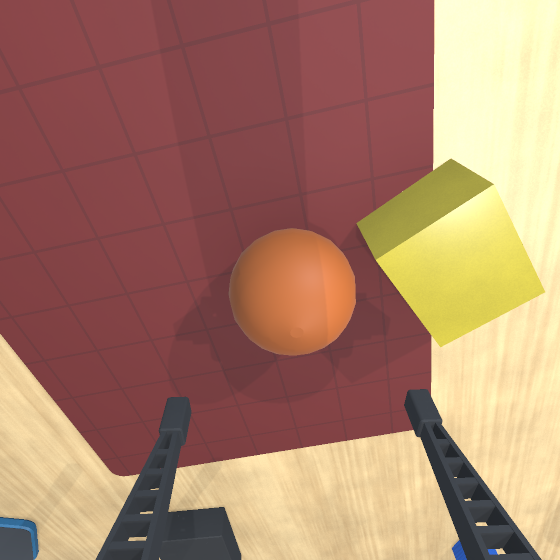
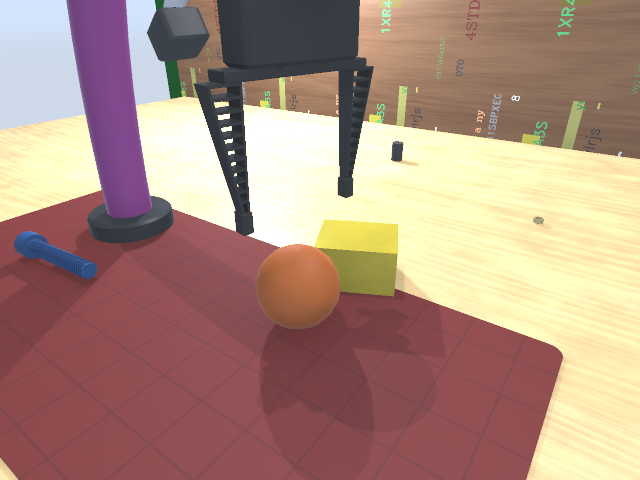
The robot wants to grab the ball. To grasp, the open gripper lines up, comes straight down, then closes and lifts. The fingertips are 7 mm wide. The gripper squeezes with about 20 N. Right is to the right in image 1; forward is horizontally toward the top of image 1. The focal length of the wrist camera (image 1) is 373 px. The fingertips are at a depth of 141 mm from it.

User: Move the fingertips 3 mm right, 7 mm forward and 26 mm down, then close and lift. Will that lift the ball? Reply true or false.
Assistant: false

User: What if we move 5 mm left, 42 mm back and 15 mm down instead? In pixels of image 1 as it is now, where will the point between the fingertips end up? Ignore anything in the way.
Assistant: [283, 436]

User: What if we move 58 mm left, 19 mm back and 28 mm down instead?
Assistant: [168, 382]

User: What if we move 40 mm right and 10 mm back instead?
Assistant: [399, 415]

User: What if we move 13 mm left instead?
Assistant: [264, 401]

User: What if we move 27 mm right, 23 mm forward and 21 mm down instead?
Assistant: [364, 317]

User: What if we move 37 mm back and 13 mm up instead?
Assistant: [298, 489]

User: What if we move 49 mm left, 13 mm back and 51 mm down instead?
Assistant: [193, 341]

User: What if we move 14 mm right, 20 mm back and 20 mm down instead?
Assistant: [324, 393]
